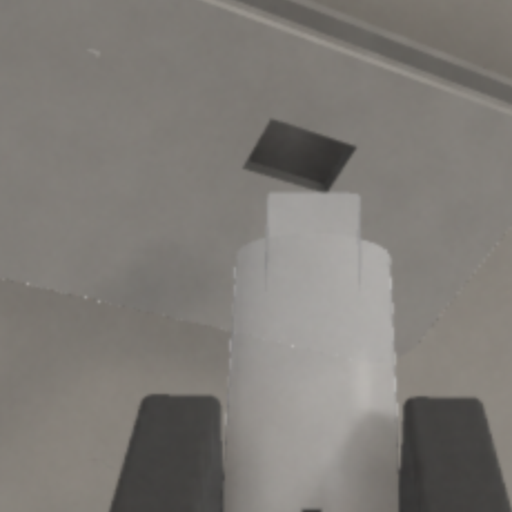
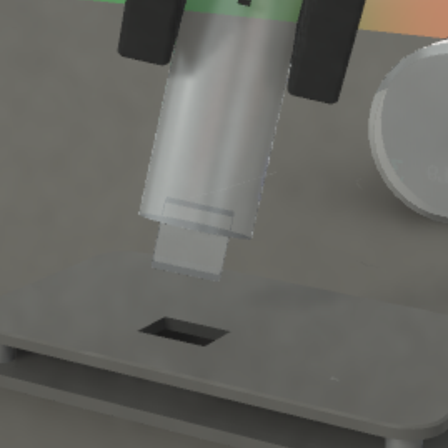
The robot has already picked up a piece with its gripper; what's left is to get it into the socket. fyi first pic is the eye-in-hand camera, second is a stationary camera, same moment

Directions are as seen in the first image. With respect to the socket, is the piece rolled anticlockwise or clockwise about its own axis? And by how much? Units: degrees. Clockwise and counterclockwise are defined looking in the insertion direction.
Anticlockwise, 28 degrees
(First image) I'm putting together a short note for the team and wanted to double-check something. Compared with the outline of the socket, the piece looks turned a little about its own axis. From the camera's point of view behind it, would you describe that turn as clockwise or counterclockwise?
Counterclockwise
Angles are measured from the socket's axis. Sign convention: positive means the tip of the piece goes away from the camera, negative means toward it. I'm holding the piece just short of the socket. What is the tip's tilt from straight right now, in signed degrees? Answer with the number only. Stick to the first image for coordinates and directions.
-6
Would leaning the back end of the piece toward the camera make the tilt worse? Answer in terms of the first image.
No
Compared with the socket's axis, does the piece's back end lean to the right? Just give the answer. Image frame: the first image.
No
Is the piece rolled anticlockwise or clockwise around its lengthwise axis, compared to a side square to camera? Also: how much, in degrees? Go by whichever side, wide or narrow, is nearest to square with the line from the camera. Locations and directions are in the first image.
0 degrees
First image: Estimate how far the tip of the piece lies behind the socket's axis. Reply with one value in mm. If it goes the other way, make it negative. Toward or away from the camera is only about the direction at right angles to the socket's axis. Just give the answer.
0.3
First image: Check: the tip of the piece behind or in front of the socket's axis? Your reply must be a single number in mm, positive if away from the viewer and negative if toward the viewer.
0.3
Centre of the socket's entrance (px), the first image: [299, 157]
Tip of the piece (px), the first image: [313, 210]
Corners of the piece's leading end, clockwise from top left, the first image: [270, 192], [357, 193], [355, 228], [271, 226]
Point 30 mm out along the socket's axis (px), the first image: [349, 341]
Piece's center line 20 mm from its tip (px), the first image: [312, 357]
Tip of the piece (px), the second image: [185, 271]
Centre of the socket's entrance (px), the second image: [184, 331]
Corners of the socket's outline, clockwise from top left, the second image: [137, 331], [164, 316], [231, 331], [204, 346]
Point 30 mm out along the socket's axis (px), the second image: [188, 135]
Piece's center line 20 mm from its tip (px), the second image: [214, 139]
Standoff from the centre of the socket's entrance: 9.4 mm
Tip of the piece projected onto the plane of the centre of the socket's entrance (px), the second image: [184, 330]
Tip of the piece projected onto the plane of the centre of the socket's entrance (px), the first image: [299, 159]
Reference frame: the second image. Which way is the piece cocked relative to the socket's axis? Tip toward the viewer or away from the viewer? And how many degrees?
Toward, 8 degrees
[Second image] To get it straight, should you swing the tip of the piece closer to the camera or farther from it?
farther
